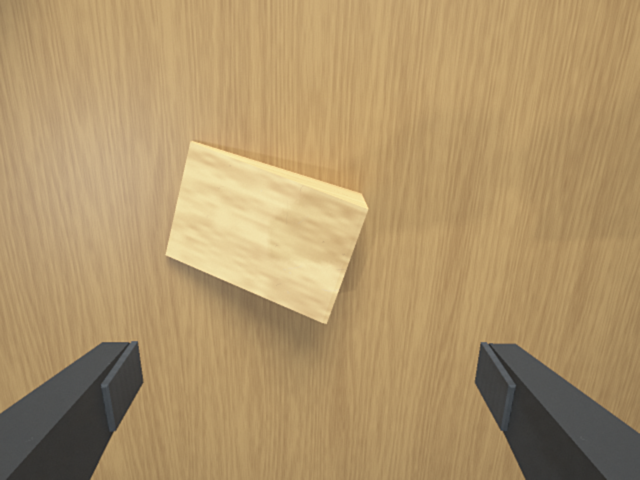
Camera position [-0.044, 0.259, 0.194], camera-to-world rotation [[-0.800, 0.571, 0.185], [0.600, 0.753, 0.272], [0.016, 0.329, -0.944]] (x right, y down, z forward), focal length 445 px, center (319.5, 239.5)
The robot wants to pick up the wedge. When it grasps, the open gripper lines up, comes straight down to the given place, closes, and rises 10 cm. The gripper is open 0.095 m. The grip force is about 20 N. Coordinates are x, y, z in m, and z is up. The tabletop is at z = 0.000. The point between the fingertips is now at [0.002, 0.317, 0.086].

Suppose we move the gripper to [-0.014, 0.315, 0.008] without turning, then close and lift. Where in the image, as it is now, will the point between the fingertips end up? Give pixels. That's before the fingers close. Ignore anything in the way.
[336, 237]

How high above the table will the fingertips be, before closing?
0.008 m

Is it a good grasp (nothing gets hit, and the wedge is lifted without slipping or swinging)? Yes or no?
No

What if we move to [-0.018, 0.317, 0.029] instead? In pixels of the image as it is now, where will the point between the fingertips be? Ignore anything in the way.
[349, 251]

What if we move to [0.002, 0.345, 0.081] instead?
[365, 414]

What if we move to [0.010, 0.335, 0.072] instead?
[323, 386]

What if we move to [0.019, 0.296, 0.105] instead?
[197, 385]

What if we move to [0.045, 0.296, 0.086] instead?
[145, 388]

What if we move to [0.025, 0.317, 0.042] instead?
[262, 326]

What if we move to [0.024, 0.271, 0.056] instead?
[170, 248]

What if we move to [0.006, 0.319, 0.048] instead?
[303, 310]
